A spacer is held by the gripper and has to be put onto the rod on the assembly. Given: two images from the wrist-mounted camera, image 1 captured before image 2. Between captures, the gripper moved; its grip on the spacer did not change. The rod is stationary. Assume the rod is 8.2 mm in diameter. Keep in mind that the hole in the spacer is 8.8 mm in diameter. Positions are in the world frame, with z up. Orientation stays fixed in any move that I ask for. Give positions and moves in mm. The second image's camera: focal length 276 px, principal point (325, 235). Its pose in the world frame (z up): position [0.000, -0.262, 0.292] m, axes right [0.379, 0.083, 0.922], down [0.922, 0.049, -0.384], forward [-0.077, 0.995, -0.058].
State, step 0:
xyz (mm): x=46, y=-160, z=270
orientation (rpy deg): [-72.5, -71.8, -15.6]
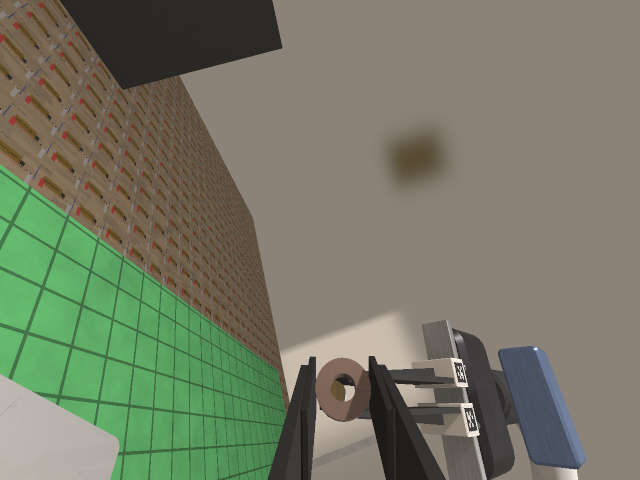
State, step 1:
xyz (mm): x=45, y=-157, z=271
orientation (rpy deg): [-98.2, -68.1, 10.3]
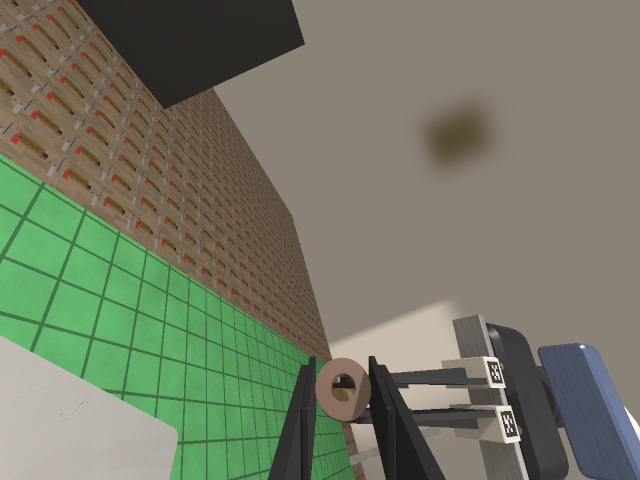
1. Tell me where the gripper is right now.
x=45, y=-157, z=271

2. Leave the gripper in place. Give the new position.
x=45, y=-157, z=271
